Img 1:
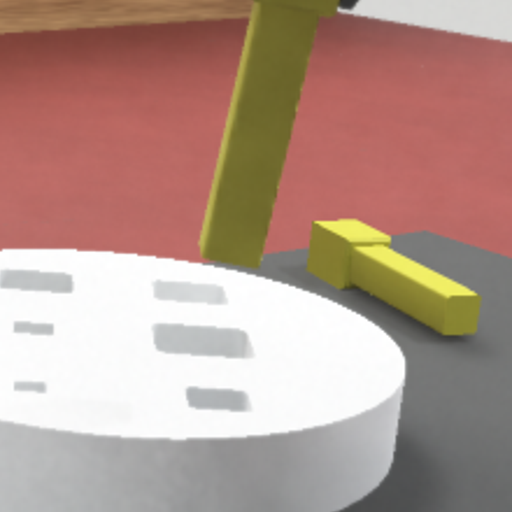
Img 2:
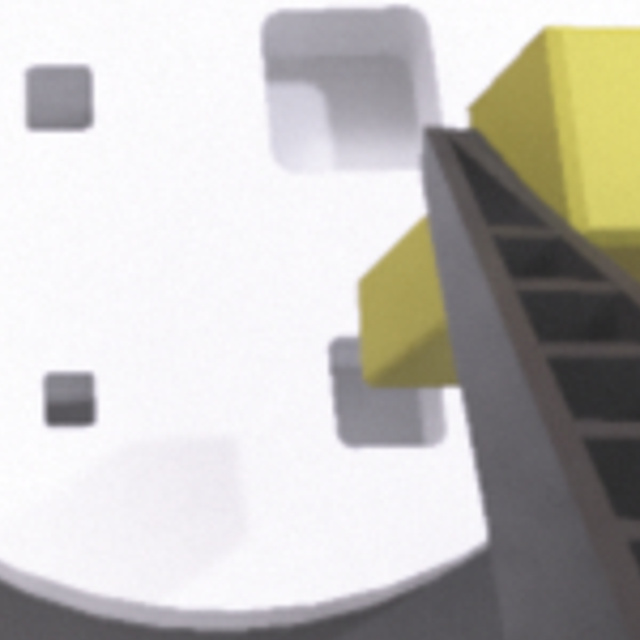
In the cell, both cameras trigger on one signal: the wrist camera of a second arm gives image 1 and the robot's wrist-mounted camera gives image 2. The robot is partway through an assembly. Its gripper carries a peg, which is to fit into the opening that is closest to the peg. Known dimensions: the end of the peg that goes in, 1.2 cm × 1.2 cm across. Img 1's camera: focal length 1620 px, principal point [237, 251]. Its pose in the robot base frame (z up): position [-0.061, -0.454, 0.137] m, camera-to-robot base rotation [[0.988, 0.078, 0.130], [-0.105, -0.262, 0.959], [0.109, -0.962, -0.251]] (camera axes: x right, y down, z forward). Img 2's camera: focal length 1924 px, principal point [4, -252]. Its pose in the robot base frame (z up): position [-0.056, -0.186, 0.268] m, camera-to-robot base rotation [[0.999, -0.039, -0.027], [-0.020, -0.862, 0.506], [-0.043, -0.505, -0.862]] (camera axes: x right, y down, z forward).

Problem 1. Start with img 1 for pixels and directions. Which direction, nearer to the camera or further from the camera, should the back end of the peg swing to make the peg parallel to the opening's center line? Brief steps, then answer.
If it were straight, the peg would be seen about 75° from end-on
It's seen about 73° from end-on
Its back end leans 75 - 73 = 2° nearer to the camera, so its bottom points further from the camera
So: Further
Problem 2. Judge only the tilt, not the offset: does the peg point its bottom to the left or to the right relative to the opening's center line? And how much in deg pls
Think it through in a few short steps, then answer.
Bottom at [228, 255]
50 mm back along its center line: [284, 16]
If it were straight, that would be at [256, 10]
The difference has a component of 28.7 px to the right
At about 5.09 px/mm, that's 28.7 / 5.09 = 5.6 mm
Its back end leans asin(5.6 / 50) = 6° that way, so its bottom points to the left
So: 6° left
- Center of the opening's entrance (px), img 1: [218, 399]
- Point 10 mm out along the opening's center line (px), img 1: [223, 354]
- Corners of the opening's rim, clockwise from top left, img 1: [183, 385], [247, 390], [254, 413], [188, 408]
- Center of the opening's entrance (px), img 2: [386, 390]
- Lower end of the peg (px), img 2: [413, 331]
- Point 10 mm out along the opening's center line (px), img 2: [397, 371]
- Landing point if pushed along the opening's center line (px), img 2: [377, 393]
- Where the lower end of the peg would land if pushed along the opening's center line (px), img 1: [212, 399]
